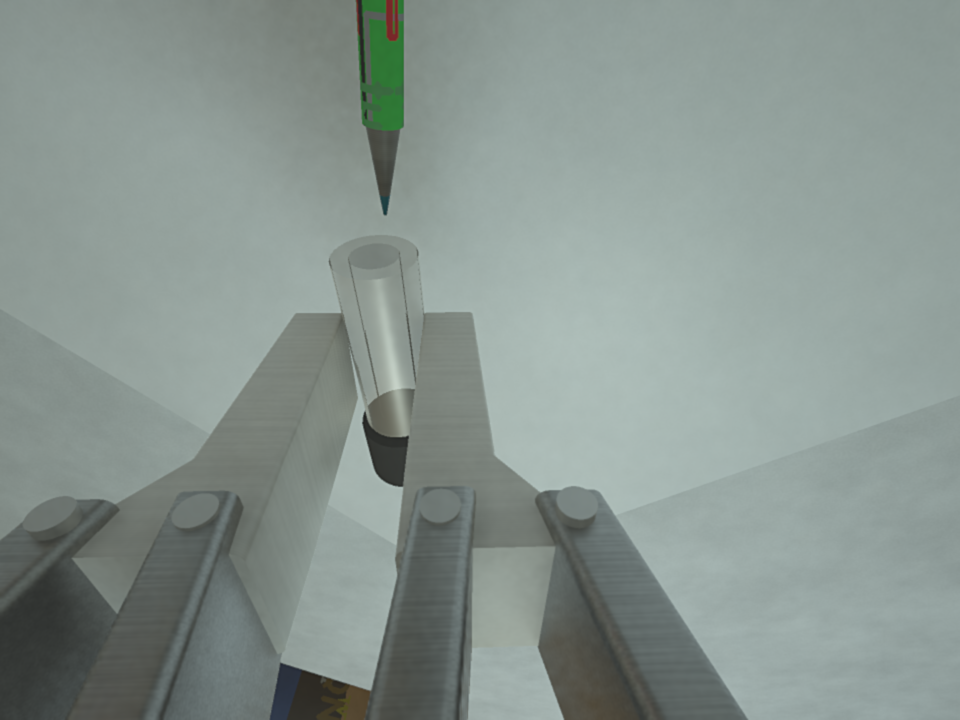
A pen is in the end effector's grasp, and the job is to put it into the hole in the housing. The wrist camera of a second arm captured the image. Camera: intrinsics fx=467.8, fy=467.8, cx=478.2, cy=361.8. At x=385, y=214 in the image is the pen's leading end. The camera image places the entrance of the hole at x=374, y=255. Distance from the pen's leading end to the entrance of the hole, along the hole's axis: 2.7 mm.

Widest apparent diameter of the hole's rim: 52 px
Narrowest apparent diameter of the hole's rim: 25 px
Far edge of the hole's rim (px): x=372, y=243
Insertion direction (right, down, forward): [0.00, 0.74, 0.67]
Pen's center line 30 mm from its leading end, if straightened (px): x=358, y=28
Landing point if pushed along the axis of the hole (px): x=387, y=227

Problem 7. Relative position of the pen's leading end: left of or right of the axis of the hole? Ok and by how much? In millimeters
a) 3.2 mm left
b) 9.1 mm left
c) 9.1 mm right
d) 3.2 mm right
d

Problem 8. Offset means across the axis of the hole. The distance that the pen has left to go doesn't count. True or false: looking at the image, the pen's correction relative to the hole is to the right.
False

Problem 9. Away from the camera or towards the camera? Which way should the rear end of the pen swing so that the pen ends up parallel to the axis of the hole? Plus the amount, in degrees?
0°

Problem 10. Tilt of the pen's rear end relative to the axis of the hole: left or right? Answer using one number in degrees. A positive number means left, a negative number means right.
-6

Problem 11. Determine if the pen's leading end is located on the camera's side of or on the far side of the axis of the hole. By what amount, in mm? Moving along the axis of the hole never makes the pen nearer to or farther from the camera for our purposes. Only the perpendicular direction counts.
Far side, 10.7 mm

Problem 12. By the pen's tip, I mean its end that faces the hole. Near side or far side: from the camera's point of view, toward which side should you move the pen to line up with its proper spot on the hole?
Near side
